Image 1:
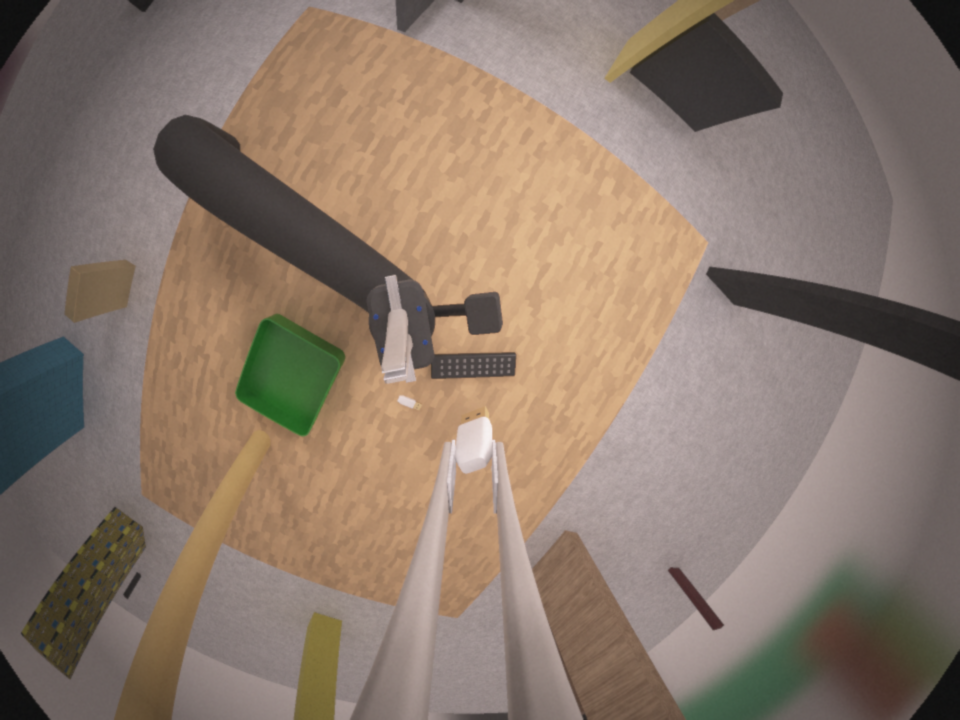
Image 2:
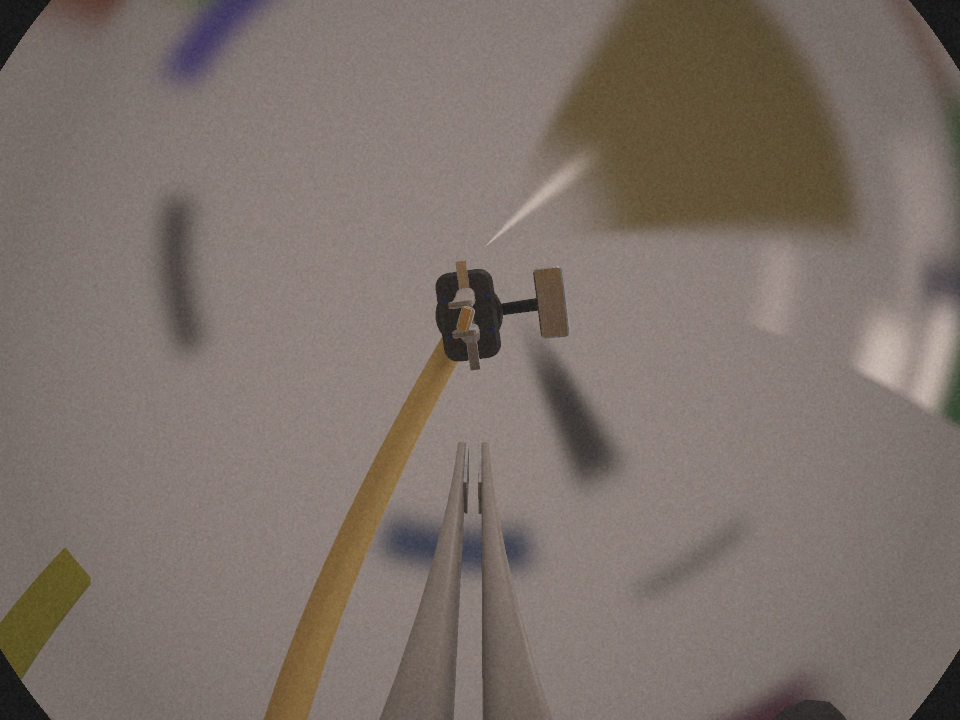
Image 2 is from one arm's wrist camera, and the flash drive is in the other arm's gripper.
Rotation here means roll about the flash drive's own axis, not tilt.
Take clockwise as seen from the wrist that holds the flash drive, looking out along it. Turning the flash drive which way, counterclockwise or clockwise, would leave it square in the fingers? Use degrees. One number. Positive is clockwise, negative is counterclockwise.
24

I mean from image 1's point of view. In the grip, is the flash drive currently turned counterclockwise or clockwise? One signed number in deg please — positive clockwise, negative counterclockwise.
-24

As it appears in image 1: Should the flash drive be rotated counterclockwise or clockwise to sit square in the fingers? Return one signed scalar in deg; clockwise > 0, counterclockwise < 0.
24

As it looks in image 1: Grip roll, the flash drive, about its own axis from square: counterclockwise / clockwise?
counterclockwise
